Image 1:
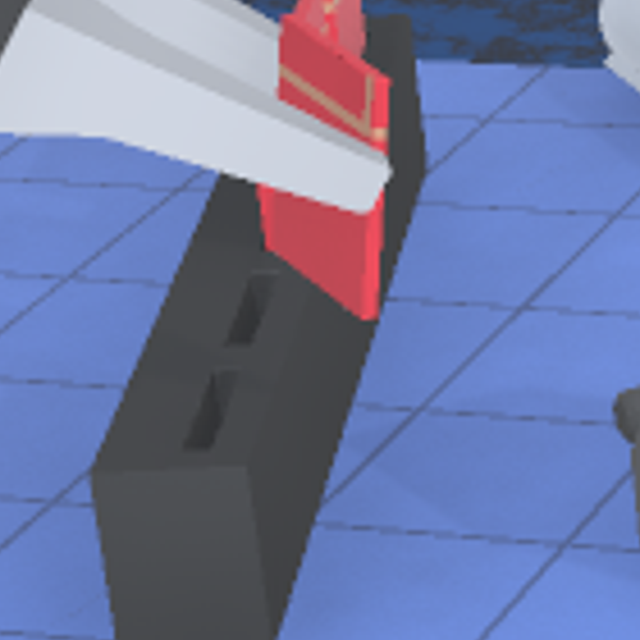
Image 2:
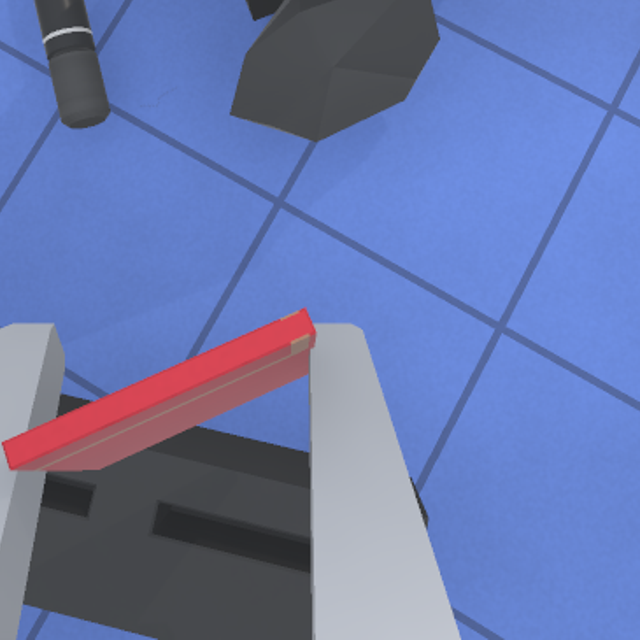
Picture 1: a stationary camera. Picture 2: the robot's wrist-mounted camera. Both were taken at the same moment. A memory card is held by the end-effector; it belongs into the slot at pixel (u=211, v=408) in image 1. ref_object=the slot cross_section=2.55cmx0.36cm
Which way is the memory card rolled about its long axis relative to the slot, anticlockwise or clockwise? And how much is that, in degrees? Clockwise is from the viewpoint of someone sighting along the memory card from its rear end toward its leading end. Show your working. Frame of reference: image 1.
Across its leading end, its midline runs from (315, 285) to (330, 282)
Matched to the slot, that would run from (314, 283) to (331, 284)
So it's rolled about 36° anticlockwise
Answer: Anticlockwise, 36°

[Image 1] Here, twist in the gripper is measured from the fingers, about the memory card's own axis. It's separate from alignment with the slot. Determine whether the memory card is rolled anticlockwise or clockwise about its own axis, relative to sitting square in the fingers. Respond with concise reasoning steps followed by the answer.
Across its leading end, its midline runs from (315, 285) to (330, 282)
Square in the fingers, that would run from (314, 283) to (331, 284)
So it's rolled about 24° anticlockwise
Answer: Anticlockwise

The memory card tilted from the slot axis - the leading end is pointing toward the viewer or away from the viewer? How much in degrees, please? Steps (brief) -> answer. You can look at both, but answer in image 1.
If it were straight, the memory card would be seen about 69° from end-on
It's seen about 67° from end-on
Its rear end leans 69 - 67 = 2° toward the viewer, so its leading end points away from the viewer
Answer: Away, 2°

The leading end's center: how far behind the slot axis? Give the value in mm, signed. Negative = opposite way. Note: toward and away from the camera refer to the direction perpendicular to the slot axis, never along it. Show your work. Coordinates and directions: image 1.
Image 1: leading end at (323, 283), slot at (211, 408)
Image 2: leading end at (202, 411), slot at (260, 544)
Let g be the gap along the axis, d the offset away from image 1's camera, and s the offset to the right in image 1
s ≈ 16.0 mm
In image 1 it looks 13.7 mm out along the axis: 0.92 g + 0.38 d - 0.01 s = 13.7
In image 2 it looks -10.1 mm across the axis (right is positive): -0.95 d - 0.3 s = -10.1
Solving: g = 12.8 mm, d = 5.6 mm
Answer: 5.6

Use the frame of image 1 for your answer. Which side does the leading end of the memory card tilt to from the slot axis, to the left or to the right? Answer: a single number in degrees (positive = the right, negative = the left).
-9

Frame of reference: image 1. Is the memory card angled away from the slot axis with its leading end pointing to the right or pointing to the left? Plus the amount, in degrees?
Left, 9°
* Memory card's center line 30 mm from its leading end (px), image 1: (333, 61)
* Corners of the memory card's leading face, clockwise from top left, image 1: (270, 250), (285, 248), (376, 318), (362, 321)
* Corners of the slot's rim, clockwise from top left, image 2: (158, 502), (371, 555), (365, 588), (151, 534)
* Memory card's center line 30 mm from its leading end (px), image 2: (165, 388)
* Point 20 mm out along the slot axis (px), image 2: (243, 599)
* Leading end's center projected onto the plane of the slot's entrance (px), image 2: (217, 399)
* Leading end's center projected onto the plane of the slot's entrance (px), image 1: (335, 375)

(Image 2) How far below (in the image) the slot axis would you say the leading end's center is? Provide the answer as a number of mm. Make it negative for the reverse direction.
-16.1

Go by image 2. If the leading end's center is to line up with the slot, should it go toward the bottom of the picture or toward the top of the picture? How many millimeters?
Down, 16.1 mm

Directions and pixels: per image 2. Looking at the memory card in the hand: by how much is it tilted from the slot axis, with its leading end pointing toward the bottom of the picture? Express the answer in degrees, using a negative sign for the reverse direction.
9

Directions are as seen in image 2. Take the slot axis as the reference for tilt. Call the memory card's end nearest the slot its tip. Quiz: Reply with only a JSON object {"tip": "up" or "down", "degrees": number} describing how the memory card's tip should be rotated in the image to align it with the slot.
{"tip": "up", "degrees": 9}
